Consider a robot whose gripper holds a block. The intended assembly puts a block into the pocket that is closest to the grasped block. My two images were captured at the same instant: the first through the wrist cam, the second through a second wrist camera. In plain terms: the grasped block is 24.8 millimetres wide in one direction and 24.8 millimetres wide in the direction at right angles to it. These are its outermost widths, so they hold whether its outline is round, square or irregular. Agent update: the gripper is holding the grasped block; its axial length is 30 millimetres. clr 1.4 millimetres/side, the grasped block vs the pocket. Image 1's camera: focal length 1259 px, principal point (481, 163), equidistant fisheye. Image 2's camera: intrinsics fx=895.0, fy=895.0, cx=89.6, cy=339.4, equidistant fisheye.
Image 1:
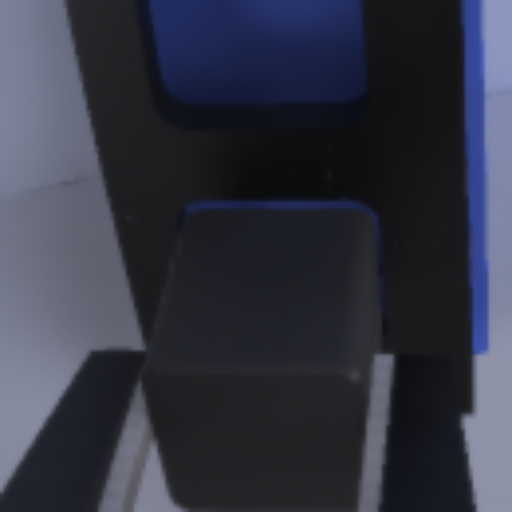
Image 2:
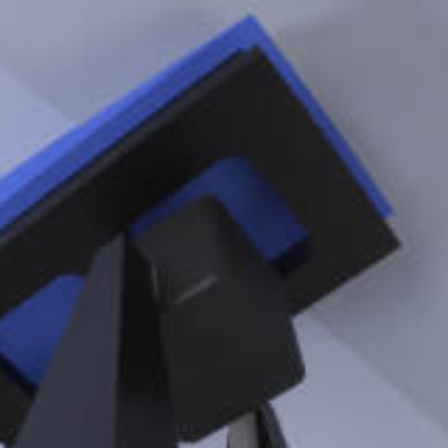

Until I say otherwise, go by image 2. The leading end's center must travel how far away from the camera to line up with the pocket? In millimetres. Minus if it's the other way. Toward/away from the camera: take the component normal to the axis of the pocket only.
-1
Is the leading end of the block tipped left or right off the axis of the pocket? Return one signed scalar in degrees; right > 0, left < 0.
+1
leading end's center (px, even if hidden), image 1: (285, 281)
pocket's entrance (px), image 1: (284, 280)
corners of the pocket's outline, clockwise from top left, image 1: (171, 201), (376, 199), (389, 351), (203, 351)
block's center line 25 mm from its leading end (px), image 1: (264, 418)
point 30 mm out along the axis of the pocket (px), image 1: (256, 440)
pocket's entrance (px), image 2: (222, 242)
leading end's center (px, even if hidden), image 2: (194, 273)
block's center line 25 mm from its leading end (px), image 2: (202, 350)
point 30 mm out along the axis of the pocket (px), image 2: (242, 328)
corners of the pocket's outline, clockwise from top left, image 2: (119, 232), (239, 147), (321, 252), (206, 328)
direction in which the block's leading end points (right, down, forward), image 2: [0.04, -0.55, 0.83]
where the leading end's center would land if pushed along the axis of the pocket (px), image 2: (190, 253)
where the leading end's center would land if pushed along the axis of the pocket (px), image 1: (292, 245)
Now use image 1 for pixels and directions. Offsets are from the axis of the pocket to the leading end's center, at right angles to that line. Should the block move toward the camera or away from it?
away
